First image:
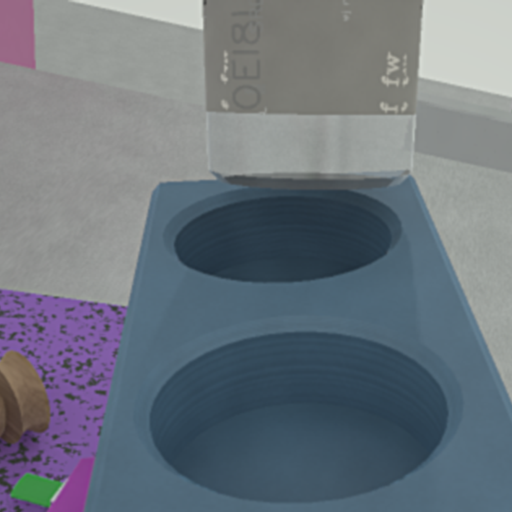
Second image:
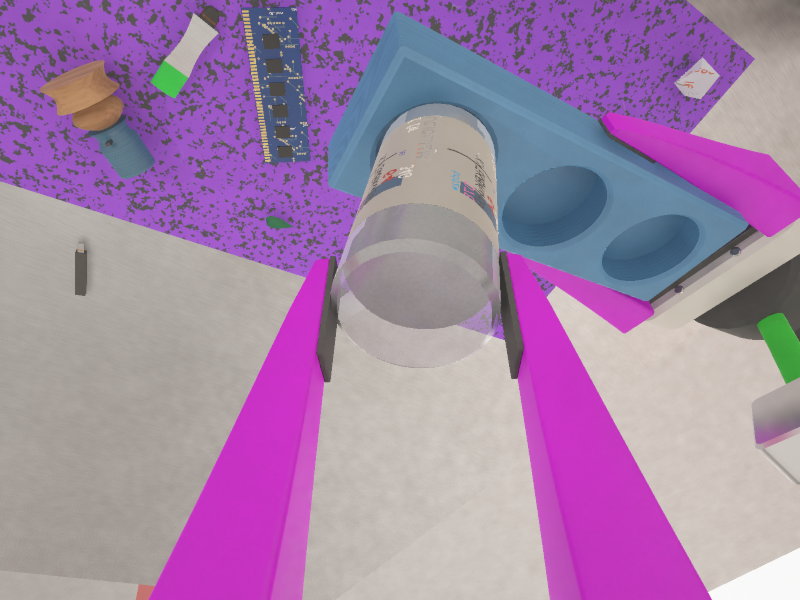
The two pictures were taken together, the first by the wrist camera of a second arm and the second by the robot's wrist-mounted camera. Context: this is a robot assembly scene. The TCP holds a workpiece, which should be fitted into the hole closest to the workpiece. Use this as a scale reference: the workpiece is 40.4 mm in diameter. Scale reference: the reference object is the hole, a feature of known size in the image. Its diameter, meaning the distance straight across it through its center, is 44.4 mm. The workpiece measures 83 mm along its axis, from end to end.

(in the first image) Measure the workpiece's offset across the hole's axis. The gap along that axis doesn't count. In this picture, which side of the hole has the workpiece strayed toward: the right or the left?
It has strayed toward the right.
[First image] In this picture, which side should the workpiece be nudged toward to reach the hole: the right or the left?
It should be nudged toward the left.
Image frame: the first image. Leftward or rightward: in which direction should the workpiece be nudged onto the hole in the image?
Leftward
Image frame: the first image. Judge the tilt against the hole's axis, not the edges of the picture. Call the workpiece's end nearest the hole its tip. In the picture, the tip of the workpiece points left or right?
left
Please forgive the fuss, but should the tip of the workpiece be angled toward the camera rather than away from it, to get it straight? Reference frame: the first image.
No
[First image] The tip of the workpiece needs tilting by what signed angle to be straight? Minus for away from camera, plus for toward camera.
-15°
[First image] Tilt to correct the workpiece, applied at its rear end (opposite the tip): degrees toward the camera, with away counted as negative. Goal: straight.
15°
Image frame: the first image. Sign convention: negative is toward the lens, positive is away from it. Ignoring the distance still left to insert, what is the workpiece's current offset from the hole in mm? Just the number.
3.8
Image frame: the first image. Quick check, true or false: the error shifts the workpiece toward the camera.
False
